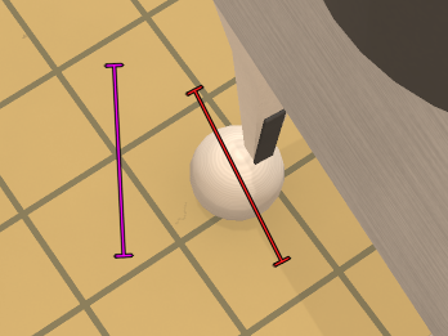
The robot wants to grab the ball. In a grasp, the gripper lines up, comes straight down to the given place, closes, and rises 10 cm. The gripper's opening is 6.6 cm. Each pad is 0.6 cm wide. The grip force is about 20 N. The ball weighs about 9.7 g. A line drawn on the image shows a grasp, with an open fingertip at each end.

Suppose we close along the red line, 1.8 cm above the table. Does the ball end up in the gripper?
Yes.
